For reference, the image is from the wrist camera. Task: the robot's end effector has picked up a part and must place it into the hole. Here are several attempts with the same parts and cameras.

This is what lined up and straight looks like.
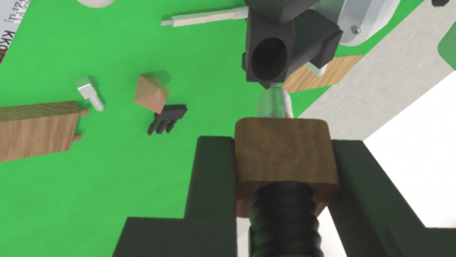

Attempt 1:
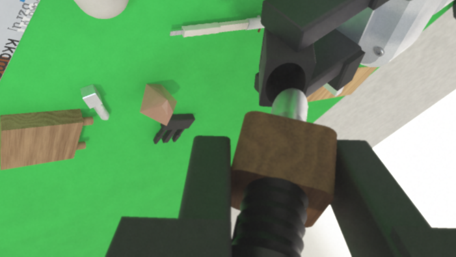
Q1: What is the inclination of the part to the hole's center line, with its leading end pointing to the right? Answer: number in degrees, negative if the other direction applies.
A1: +11

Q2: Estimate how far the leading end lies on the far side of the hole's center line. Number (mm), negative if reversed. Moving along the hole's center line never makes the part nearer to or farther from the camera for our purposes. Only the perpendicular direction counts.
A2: +2.6

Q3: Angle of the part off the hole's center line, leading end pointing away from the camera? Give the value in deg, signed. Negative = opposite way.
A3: +2

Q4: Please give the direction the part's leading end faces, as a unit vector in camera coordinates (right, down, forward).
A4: [0.26, -0.76, 0.60]

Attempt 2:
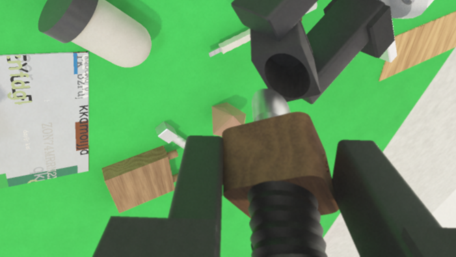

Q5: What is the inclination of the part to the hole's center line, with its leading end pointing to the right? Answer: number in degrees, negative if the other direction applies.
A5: -3

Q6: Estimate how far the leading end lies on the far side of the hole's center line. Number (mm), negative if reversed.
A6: +9.7

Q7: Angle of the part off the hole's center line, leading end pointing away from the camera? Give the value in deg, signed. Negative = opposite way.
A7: +1

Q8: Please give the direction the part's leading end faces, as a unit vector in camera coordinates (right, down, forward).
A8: [-0.01, -0.77, 0.64]

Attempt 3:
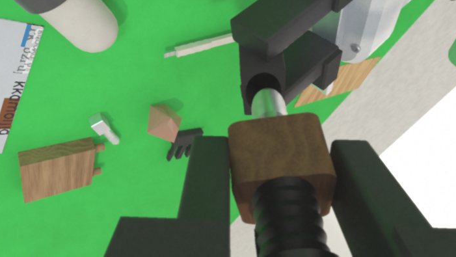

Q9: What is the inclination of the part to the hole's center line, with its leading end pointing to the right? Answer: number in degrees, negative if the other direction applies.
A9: -3

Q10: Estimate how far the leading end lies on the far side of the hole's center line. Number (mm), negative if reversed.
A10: -5.3

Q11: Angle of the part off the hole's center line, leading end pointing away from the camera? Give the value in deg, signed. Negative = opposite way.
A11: +2

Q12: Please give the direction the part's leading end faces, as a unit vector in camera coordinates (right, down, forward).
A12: [-0.04, -0.74, 0.67]

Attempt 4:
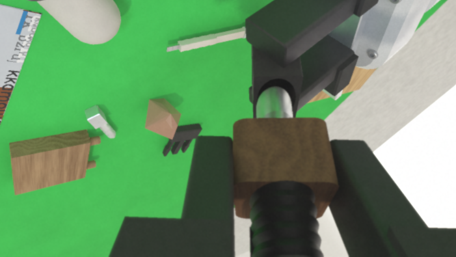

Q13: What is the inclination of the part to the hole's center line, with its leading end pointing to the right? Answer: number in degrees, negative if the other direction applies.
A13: 0

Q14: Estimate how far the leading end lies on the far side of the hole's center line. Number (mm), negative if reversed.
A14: -1.6

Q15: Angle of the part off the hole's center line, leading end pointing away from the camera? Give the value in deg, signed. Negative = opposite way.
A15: 0

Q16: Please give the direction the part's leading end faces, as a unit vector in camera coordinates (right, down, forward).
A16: [0.03, -0.78, 0.62]
